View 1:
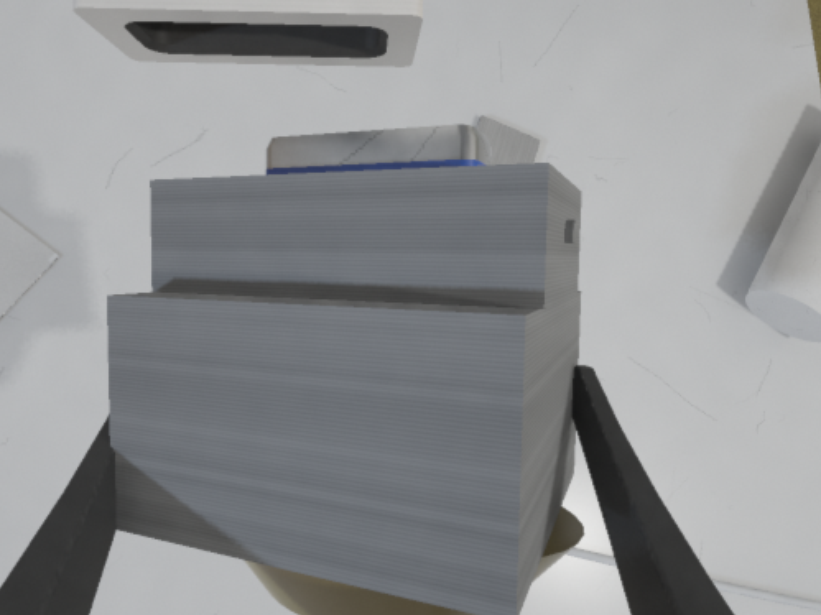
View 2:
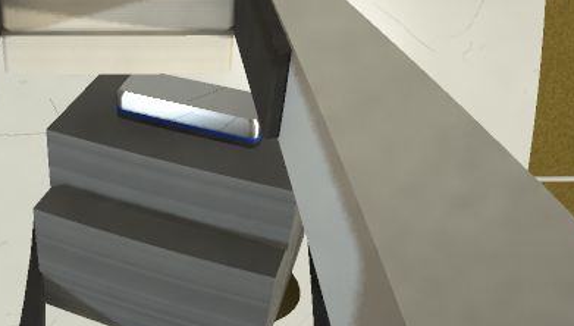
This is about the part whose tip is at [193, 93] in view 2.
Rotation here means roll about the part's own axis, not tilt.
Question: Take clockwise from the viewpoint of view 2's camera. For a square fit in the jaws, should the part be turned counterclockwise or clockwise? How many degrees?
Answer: counterclockwise, 25°
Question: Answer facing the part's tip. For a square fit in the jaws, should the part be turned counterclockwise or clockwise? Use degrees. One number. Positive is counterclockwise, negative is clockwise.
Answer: +25
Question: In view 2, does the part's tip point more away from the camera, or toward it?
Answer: toward
